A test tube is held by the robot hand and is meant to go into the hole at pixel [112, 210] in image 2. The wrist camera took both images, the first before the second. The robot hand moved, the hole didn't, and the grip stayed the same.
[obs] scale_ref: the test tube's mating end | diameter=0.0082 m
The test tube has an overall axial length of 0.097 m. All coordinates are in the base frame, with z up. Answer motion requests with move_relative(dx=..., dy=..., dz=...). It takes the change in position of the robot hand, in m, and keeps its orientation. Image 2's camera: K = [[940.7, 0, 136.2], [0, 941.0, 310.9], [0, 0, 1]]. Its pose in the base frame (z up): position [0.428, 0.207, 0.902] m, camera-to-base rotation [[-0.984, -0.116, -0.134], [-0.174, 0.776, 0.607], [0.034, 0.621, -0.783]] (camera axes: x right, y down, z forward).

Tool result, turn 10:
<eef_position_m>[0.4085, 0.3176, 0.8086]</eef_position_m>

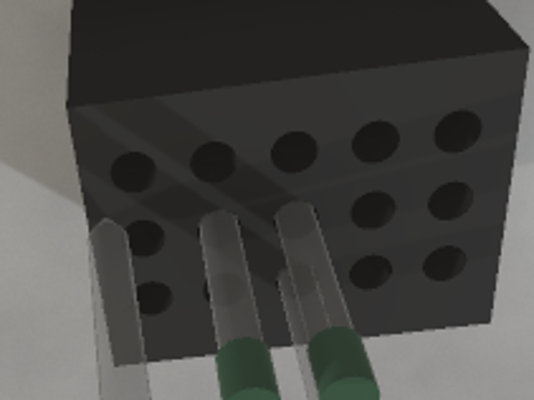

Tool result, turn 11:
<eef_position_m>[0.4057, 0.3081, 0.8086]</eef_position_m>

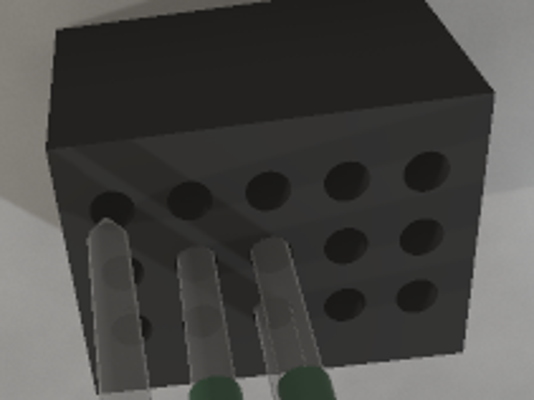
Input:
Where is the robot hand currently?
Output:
[0.4057, 0.3081, 0.8086]
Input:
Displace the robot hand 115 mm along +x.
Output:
move_relative(dx=0.1150, dy=0.0000, dz=0.0000)
